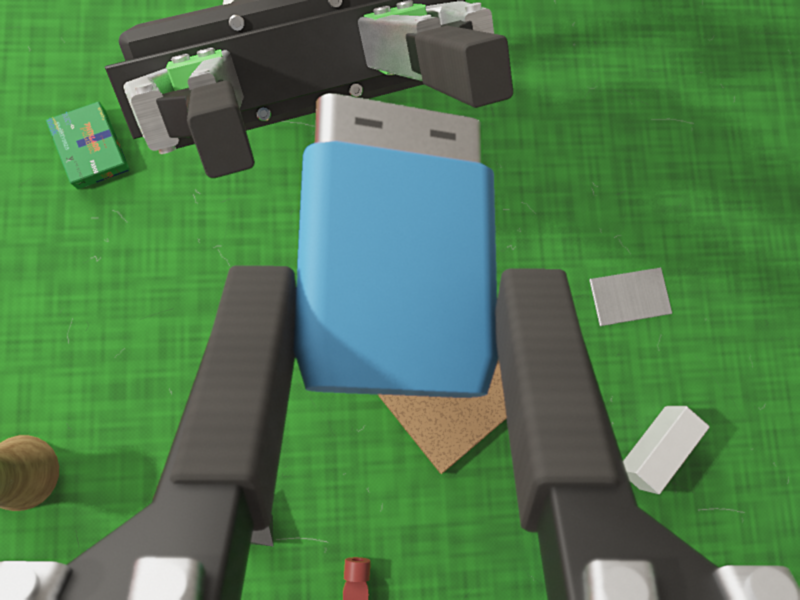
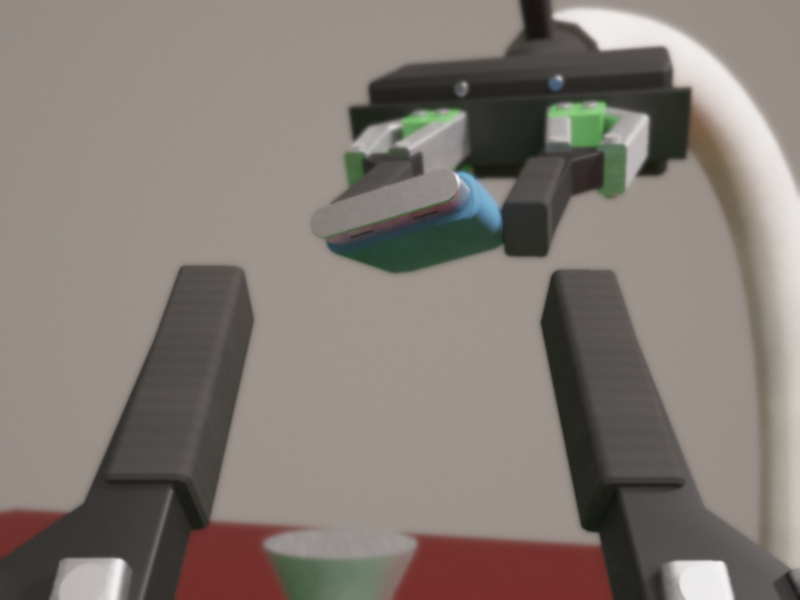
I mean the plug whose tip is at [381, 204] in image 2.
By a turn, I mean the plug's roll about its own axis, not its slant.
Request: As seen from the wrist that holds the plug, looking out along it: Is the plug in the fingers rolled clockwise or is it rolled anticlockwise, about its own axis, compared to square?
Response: Clockwise
